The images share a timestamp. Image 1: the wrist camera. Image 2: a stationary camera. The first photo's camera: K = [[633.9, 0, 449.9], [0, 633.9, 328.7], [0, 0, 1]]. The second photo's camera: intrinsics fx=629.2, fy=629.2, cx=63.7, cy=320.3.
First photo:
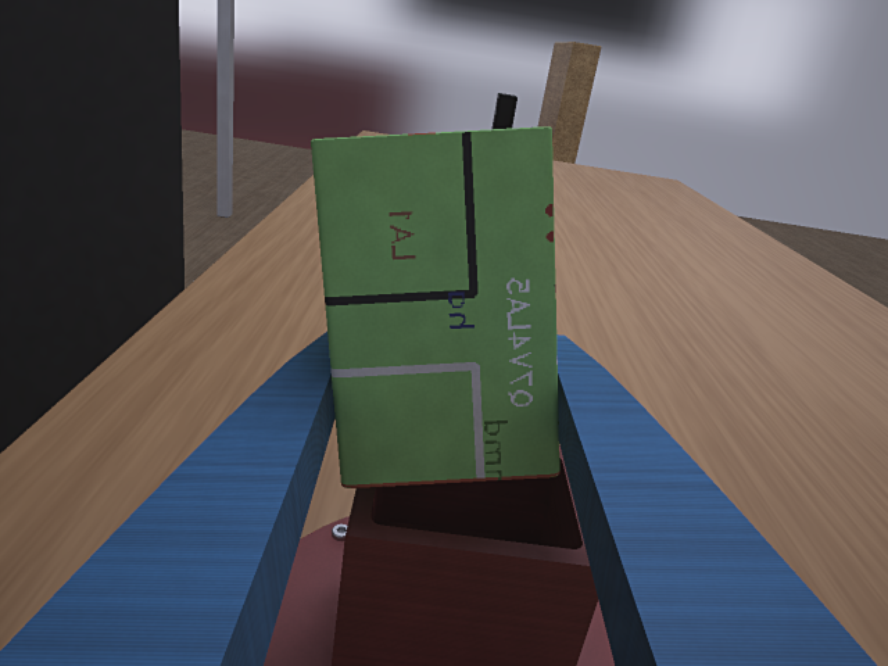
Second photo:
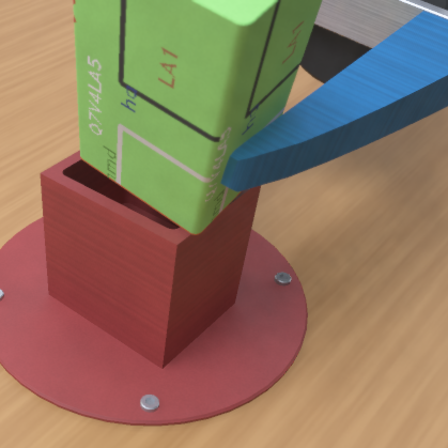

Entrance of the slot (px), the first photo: (475, 485)
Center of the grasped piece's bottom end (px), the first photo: (449, 452)
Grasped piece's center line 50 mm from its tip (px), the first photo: (439, 257)
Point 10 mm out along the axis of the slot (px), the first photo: (482, 453)
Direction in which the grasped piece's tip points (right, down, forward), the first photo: [0.05, 0.98, 0.18]
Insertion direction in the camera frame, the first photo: [-0.15, 0.90, 0.40]
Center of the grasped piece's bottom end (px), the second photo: (170, 161)
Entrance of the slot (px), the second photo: (149, 176)
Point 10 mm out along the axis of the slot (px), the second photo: (151, 151)
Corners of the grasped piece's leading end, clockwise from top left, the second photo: (77, 156), (148, 93), (267, 165), (196, 238)
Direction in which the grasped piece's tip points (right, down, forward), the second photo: [0.05, 0.44, 0.89]
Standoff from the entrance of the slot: 9 mm
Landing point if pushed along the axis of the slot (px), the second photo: (168, 184)
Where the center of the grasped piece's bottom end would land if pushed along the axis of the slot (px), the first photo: (444, 481)
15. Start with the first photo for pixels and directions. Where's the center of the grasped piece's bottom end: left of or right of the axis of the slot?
Left
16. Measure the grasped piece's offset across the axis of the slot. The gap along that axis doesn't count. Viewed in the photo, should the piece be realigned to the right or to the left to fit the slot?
Right
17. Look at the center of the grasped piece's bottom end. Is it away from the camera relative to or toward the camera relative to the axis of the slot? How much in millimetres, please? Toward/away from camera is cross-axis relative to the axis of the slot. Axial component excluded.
Toward, 1 mm
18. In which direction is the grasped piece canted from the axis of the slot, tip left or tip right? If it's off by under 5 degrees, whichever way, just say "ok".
Right
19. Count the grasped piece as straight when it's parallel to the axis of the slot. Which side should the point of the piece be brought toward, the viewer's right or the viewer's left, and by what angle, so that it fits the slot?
The viewer's left, 13°
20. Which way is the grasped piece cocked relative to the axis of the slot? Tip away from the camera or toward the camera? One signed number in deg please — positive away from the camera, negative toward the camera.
-12
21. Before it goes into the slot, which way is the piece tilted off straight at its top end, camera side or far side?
Far side
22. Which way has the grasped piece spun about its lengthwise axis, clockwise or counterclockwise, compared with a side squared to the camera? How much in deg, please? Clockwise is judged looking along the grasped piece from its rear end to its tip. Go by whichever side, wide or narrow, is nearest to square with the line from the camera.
Clockwise, 1 degree
